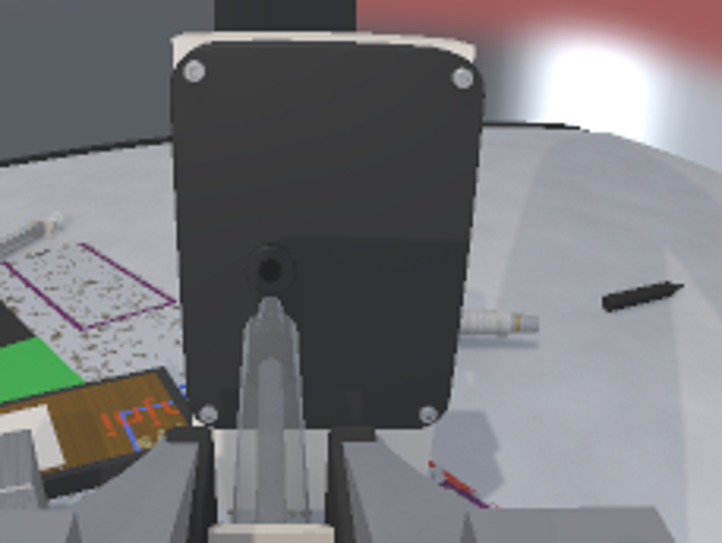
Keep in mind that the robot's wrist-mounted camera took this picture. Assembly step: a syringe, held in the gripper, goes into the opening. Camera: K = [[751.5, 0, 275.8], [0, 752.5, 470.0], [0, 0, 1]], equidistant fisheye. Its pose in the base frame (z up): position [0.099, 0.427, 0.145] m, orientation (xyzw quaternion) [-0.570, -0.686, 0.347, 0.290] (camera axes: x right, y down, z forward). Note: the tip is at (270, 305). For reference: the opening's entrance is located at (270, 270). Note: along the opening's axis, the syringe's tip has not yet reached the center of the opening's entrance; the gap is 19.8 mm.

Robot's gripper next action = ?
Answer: It's lined up and straight, so slide it straight in.

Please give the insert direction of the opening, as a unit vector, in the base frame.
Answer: [-0.98, -0.19, 0.00]

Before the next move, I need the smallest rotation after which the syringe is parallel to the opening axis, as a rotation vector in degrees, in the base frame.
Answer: [0, 0, 0]
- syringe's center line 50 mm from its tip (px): (270, 443)
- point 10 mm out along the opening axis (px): (270, 287)
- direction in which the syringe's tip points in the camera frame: [-0.01, -0.59, 0.81]
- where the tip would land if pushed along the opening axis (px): (270, 270)
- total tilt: 0°
